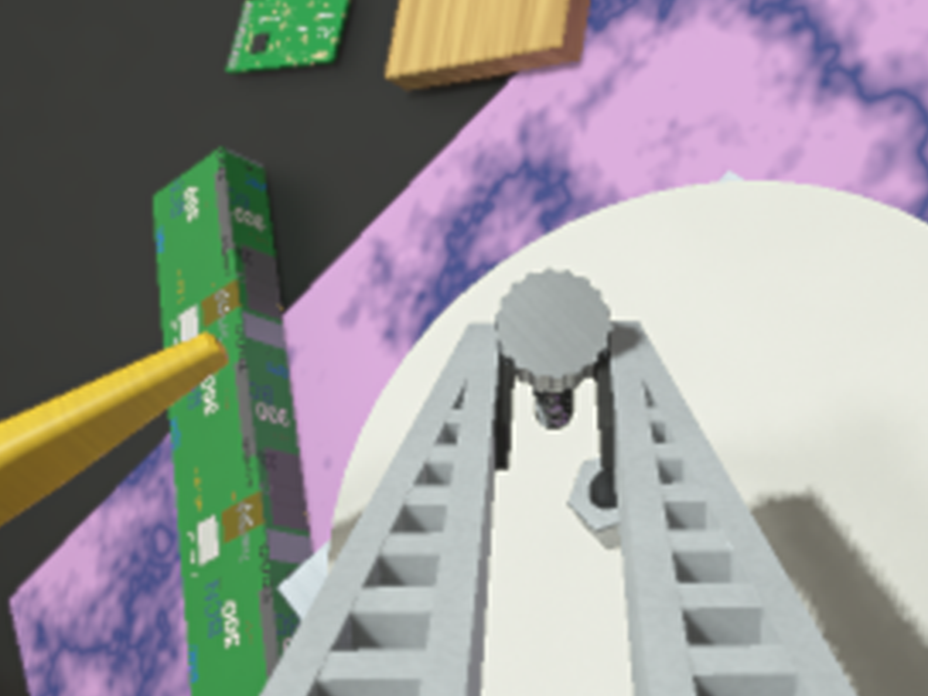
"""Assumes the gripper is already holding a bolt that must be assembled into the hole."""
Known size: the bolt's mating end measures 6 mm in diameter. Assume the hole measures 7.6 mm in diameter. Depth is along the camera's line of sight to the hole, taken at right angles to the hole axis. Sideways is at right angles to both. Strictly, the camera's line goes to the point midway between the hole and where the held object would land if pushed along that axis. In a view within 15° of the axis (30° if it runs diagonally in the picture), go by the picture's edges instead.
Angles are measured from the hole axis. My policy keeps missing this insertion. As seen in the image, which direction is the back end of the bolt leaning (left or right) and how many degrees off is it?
Right, 9.7 degrees

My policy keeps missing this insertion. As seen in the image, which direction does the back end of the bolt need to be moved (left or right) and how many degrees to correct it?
Left, 9.7 degrees
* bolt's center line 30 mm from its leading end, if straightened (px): [475, 296]
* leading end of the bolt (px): [554, 411]
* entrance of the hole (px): [610, 488]

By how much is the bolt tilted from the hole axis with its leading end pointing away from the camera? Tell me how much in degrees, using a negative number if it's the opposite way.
22.3

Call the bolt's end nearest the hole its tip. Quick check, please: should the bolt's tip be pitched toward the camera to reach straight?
Yes
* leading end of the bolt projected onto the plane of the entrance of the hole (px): [606, 489]
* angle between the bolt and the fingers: 45.2°
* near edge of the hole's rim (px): [621, 505]
